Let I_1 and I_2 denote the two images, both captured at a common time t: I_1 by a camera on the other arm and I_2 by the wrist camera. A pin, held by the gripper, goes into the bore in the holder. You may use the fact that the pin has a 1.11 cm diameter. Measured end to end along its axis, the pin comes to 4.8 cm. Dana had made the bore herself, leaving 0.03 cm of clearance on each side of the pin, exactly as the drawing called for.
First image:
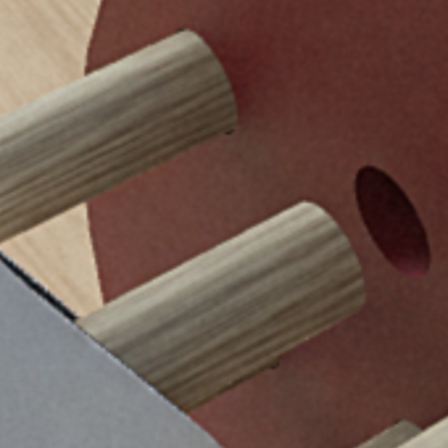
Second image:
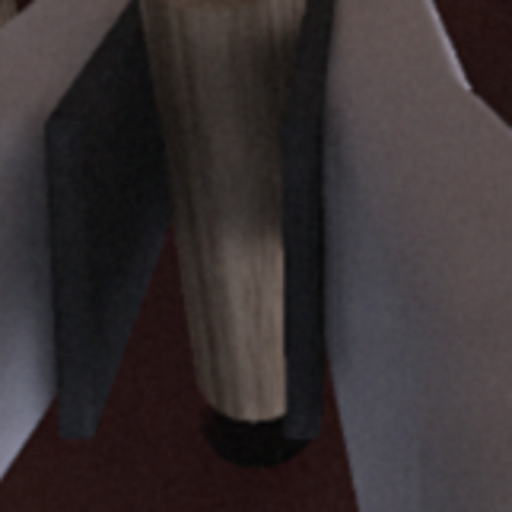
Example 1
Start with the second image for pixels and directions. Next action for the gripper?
It's lined up and straight, so slide it straight in.
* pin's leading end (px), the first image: (329, 257)
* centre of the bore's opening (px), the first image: (392, 222)
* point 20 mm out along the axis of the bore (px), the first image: (208, 321)
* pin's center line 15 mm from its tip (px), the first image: (188, 333)
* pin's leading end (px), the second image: (257, 363)
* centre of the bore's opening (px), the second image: (261, 409)
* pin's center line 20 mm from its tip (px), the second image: (243, 222)
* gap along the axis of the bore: 7.1 mm
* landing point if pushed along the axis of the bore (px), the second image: (262, 407)
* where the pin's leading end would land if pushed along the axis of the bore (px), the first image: (391, 223)

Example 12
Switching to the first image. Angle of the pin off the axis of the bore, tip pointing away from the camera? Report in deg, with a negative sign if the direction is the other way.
0.3
